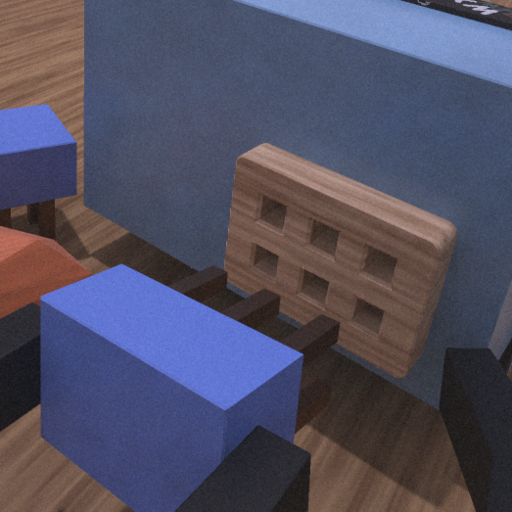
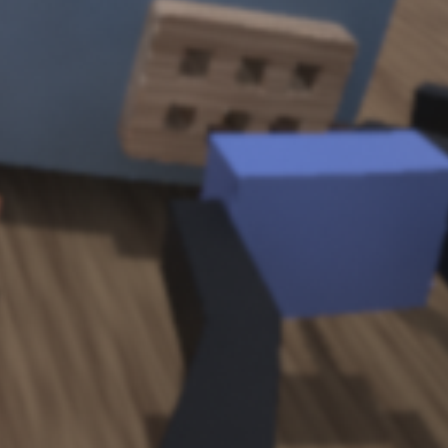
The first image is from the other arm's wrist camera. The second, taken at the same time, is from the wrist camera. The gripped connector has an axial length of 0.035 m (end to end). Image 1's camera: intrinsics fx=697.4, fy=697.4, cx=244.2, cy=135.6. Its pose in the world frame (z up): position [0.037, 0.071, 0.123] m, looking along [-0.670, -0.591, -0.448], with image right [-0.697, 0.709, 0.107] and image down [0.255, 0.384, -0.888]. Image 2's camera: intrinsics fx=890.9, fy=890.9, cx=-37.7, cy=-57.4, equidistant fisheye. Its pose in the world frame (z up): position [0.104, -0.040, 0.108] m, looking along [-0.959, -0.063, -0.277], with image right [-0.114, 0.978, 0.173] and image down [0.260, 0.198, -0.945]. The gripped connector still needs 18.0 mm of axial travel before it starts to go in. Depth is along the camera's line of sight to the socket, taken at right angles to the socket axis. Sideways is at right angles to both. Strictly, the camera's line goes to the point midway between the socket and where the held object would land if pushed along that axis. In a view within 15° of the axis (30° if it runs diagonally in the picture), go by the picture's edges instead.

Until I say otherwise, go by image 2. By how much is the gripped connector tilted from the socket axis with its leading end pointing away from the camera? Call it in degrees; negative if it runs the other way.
8

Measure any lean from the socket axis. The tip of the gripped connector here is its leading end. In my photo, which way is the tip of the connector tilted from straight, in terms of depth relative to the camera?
Away from the camera

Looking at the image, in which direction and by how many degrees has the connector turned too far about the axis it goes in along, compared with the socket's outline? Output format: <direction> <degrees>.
counterclockwise 8

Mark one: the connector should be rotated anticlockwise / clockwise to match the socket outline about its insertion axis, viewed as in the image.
clockwise

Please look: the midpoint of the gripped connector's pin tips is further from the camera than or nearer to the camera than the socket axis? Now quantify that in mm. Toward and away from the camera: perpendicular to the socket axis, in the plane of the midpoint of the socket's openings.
further, 3.8 mm
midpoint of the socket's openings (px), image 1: [317, 264]
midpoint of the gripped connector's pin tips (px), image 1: [268, 331]
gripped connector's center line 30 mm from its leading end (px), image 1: [144, 409]
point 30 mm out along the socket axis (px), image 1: [222, 345]
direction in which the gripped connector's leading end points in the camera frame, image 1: [0.62, -0.16, 0.76]
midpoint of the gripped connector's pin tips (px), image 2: [273, 162]
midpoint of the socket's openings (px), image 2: [243, 99]
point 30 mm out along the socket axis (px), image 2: [295, 175]
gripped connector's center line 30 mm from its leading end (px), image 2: [329, 233]
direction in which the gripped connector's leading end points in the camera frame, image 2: [0.02, -0.15, 0.99]
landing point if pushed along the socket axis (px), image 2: [244, 118]
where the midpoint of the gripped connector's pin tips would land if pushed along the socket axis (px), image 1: [320, 284]

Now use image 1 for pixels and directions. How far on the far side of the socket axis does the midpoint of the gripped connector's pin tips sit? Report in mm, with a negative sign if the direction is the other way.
2.8

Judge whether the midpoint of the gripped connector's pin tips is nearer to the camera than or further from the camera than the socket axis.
further
